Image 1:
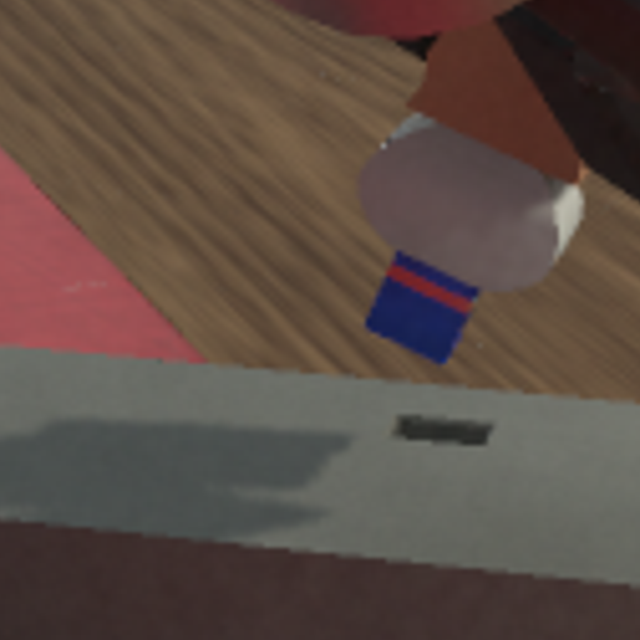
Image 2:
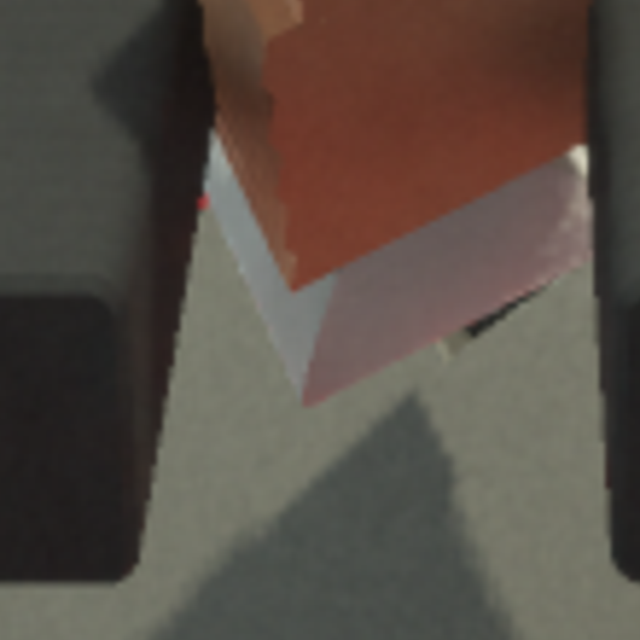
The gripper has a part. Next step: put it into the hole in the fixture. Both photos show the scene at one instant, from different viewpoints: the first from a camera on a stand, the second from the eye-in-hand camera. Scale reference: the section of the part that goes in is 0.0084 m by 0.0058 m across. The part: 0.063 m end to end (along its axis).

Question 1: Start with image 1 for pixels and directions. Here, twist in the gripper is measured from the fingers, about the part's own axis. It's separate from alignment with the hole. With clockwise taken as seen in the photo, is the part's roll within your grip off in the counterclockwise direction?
Yes
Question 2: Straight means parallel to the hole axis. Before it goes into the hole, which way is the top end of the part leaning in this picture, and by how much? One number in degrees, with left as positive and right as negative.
-21.2°
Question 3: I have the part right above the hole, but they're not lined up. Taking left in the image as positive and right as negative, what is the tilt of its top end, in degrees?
-21.2°
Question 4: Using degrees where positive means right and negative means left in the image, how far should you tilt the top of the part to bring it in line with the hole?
-21.2°
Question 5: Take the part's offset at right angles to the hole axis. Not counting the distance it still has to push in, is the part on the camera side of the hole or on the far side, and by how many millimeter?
On the camera side, 1.8 mm.
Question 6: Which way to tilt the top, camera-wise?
Away from the camera.
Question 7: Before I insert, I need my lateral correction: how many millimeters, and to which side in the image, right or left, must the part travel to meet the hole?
3.1 mm, right
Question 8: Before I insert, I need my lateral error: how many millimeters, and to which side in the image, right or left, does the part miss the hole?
3.1 mm, left
